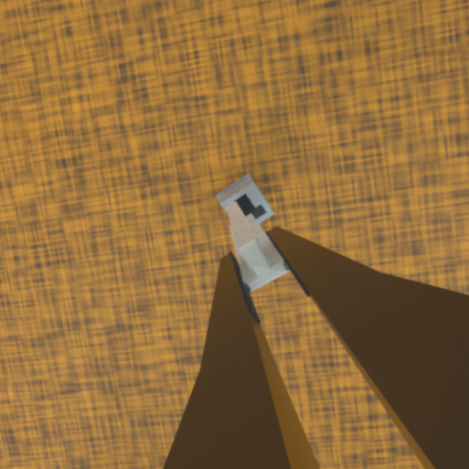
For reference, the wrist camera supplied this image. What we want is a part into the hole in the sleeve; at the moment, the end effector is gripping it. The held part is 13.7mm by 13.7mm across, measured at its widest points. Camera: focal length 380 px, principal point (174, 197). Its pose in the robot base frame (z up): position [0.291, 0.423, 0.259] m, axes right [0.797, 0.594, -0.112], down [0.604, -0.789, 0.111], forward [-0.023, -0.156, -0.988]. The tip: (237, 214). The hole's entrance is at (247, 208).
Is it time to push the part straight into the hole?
No. Turn the part 3° anticlockwise, as seen from its rear end. Move the part 6.1 mm to the right and 1.9 mm toward the top of the picture. Then push it straight in.
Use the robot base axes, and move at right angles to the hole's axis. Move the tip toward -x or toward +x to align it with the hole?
+x
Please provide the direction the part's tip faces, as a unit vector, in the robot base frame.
[-0.01, -0.01, -1.00]
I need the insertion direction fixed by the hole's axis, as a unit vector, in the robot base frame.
[0.00, 0.00, -1.00]
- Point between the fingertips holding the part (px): (250, 246)
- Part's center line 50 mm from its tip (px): (245, 233)
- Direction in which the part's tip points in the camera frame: [0.10, -0.11, 0.99]
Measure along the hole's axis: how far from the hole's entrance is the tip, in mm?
Unclear when looking along the axis: roughly 0 to 22 mm. A side view would help.
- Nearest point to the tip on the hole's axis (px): (248, 211)
